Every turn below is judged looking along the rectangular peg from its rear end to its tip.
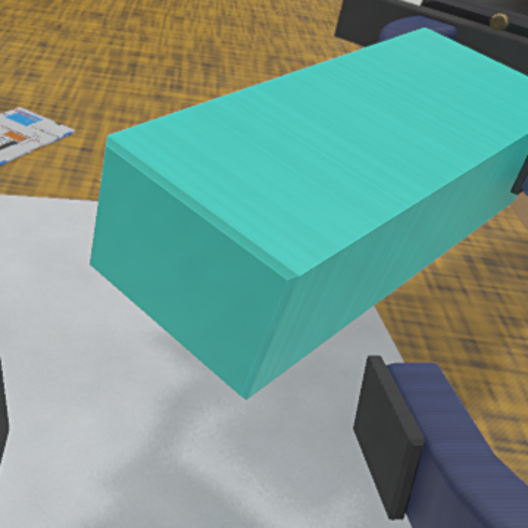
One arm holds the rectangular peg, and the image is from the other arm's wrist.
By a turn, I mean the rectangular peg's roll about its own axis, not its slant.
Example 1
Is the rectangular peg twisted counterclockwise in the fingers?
Yes
